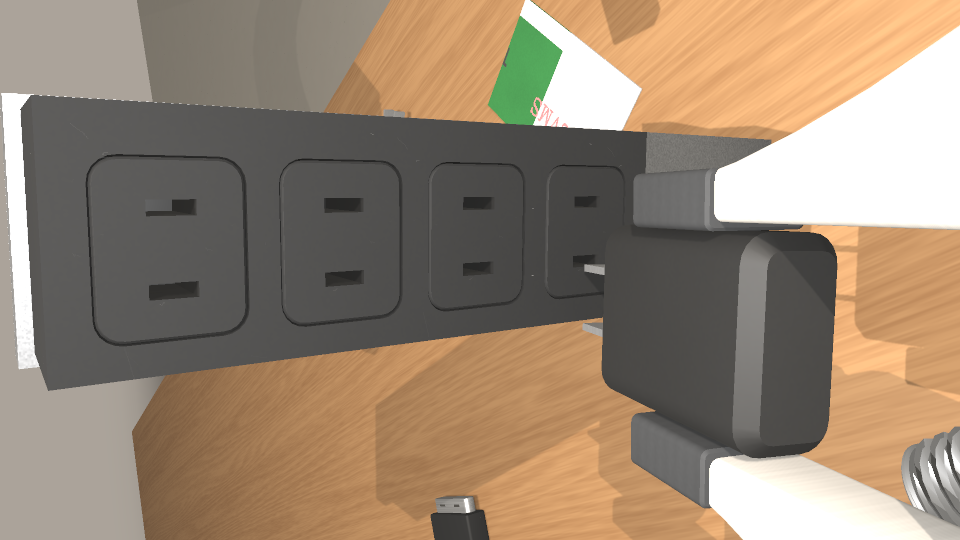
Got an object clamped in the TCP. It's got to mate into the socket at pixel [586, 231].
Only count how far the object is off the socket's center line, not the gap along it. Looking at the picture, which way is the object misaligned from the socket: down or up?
Down
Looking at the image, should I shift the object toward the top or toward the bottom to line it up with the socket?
Shift it toward the top of the image.
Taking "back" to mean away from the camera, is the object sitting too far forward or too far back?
too far back
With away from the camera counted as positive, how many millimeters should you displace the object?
-3.9 mm
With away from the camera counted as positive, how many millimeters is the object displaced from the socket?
3.9 mm
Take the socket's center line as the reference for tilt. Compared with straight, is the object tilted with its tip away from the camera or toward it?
It's tilted with its tip away from the camera.
